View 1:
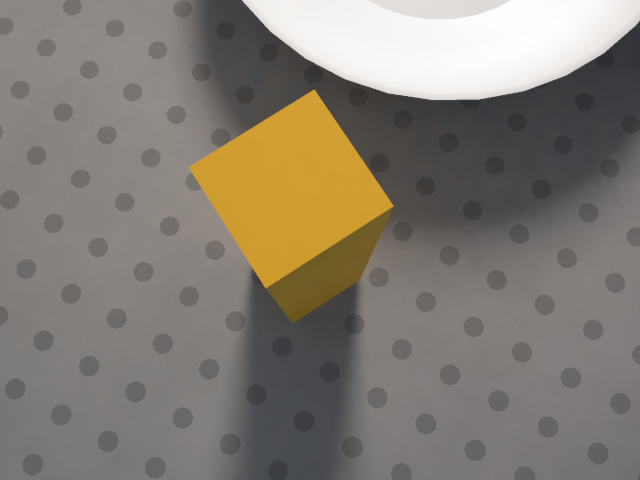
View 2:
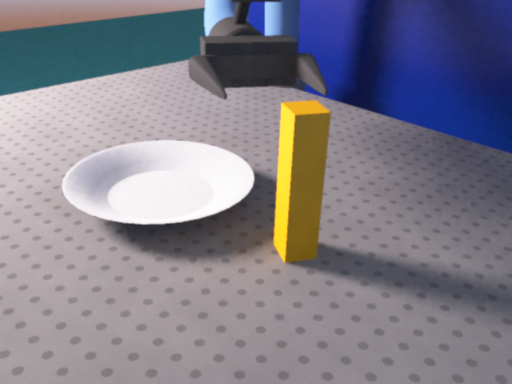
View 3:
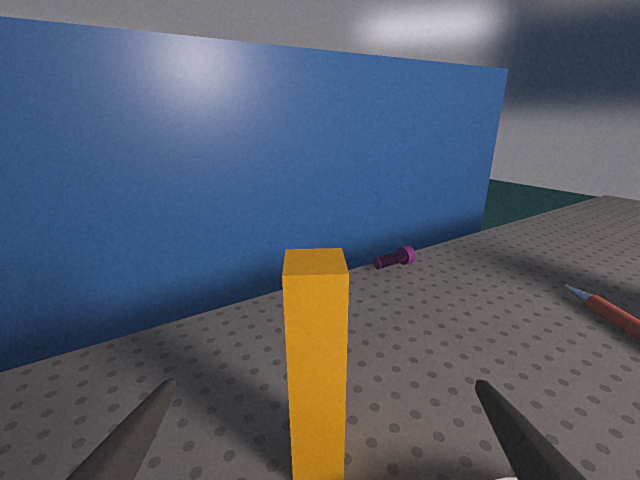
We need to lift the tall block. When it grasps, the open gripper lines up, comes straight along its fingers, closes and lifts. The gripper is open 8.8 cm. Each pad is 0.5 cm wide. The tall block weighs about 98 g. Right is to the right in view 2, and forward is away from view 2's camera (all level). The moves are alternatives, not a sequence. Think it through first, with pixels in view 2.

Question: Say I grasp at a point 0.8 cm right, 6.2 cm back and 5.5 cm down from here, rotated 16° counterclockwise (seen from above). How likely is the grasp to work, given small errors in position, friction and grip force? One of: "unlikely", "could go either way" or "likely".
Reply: Open fingertips: (238, 195) and (330, 173)
Their height above the table: 6.5 cm
Way in: clear.
The fingers overlap it by 1.2 cm from their tips.
Width at the pads: 2.8 cm
Once gripped, the pads press on it head-on.
Weight: about 98 g
Center of mass: (299, 184)
The pads can hold that.
Answer: likely

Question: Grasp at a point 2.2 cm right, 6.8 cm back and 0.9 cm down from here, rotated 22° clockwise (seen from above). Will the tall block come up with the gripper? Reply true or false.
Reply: Open fingertips: (251, 128) and (367, 138)
Their height above the table: 11.1 cm
Way in: clear.
The fingers overlap it by 2.5 cm from their tips.
Width at the pads: 3.6 cm
Once gripped, the pads press on it head-on.
Weight: about 98 g
Center of mass: (299, 184)
The pads can hold that.
Answer: true
